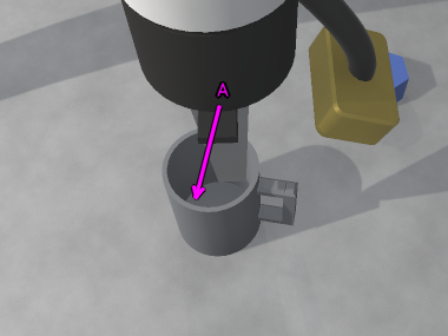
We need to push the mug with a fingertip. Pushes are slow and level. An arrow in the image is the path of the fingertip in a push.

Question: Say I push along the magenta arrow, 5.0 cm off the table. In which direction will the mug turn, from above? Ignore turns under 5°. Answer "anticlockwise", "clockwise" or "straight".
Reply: anticlockwise
